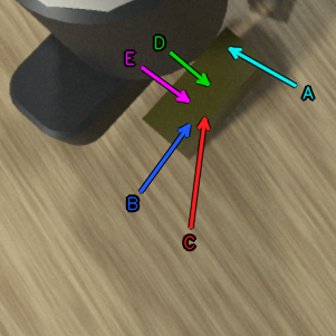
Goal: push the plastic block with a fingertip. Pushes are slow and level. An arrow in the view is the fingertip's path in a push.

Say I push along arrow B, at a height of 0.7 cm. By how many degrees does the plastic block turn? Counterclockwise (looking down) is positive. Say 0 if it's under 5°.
0
